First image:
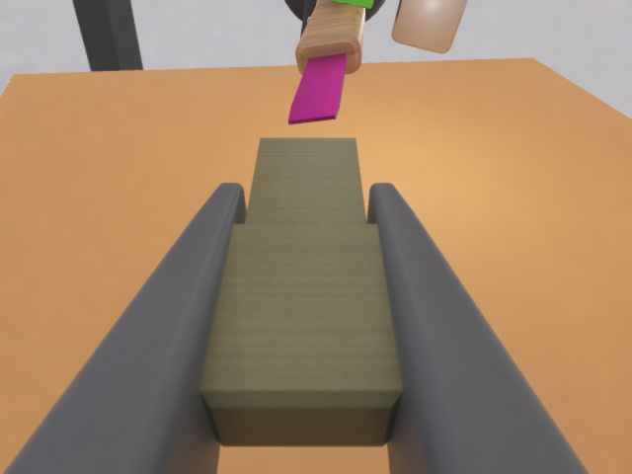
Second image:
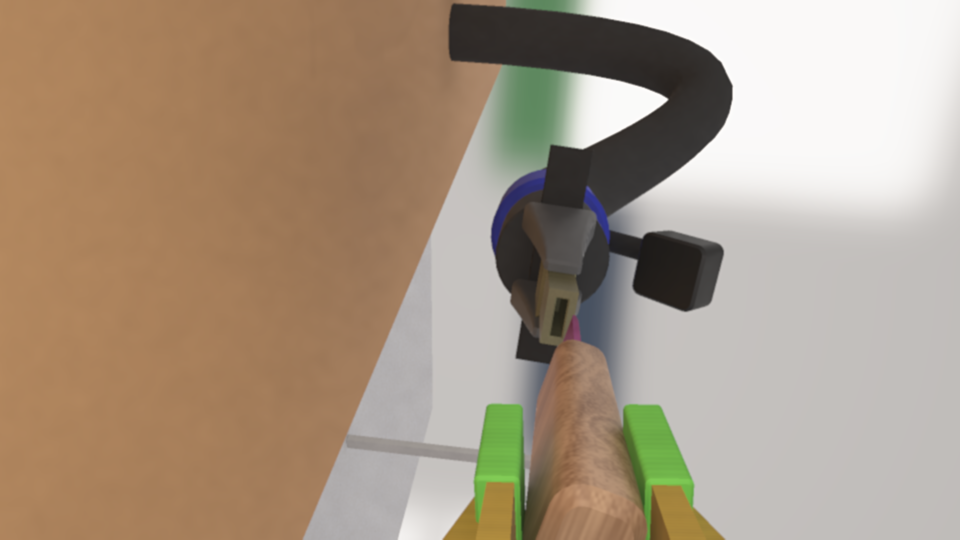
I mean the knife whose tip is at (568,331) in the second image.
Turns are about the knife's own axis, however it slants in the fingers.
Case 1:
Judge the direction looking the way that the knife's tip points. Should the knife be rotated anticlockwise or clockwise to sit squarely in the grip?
Anticlockwise
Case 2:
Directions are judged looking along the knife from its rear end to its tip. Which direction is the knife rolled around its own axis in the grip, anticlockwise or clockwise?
Clockwise
